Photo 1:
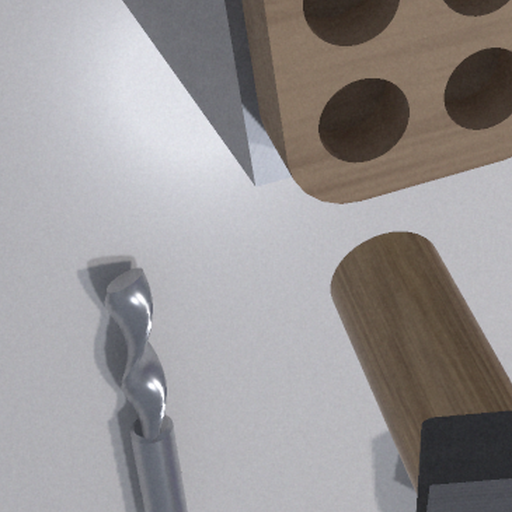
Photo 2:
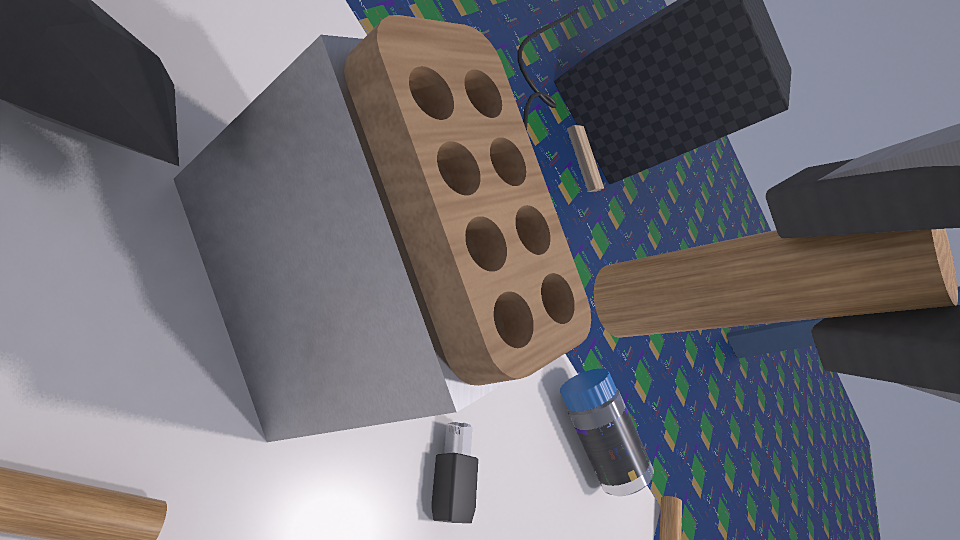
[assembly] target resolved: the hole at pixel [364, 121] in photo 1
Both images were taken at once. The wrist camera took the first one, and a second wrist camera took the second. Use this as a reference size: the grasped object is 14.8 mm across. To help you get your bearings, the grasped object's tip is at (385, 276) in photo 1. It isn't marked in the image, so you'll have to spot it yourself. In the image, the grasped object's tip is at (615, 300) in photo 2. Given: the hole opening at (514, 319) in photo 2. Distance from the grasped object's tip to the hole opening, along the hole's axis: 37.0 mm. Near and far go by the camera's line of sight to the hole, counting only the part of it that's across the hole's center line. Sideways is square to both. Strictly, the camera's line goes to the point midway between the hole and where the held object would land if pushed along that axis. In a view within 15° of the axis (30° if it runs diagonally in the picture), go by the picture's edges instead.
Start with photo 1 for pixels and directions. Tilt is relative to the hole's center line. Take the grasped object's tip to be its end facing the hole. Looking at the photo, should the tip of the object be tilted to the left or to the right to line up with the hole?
To the left.
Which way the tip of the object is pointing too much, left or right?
It points too much to the right.
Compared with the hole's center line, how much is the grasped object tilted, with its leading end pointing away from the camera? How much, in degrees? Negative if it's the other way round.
-3
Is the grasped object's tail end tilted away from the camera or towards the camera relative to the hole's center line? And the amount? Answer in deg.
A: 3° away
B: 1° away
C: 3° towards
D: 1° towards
A
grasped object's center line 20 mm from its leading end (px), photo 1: (440, 387)
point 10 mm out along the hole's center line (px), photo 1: (387, 151)
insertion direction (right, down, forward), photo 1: [-0.43, -0.46, 0.77]
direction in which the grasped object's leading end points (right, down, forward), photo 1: [-0.39, -0.54, 0.74]
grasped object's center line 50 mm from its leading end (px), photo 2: (926, 253)
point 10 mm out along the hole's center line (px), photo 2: (543, 311)
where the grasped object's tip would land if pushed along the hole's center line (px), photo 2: (489, 333)
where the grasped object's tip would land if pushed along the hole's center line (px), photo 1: (300, 139)
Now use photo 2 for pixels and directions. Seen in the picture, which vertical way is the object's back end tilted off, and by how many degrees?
Down, 5°
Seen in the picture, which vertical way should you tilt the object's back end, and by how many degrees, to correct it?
Up, 5°
